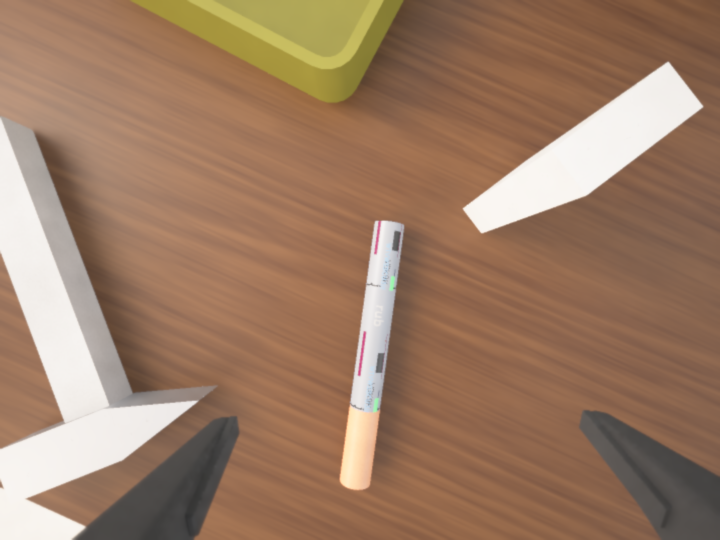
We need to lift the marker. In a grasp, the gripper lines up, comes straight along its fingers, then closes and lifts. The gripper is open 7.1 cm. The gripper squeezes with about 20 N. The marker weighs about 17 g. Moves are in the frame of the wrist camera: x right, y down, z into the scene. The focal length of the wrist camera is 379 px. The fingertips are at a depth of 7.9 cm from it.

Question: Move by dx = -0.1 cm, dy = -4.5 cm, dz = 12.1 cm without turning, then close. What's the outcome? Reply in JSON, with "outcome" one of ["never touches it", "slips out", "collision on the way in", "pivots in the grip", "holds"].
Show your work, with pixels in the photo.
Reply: Open fingertips: (310, 245) and (445, 243)
Their height above the table: 1.4 cm
Way in: clear.
The fingers overlap it by 0.3 cm from their tips.
They meet a corner or a slope.
That's too steep for friction to hold.
Answer: {"outcome": "slips out"}

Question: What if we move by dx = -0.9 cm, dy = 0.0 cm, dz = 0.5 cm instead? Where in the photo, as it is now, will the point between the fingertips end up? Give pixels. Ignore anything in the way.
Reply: (365, 413)

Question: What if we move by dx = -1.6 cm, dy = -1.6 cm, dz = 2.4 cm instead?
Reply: (340, 325)

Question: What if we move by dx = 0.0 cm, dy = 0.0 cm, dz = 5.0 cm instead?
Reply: (390, 362)

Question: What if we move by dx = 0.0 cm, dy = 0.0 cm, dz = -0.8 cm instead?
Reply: (415, 438)

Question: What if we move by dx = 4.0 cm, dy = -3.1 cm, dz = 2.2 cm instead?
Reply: (548, 272)

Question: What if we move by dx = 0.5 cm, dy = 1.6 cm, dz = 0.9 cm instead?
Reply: (427, 473)
